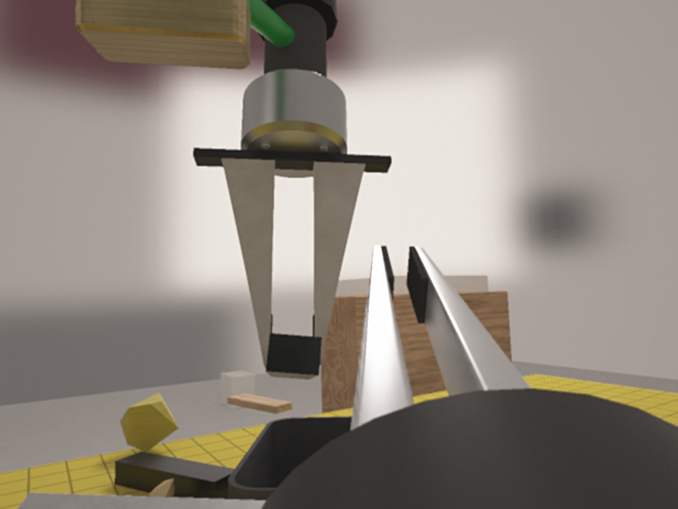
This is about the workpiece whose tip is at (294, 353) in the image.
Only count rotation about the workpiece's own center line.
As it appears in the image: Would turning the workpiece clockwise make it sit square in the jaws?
No
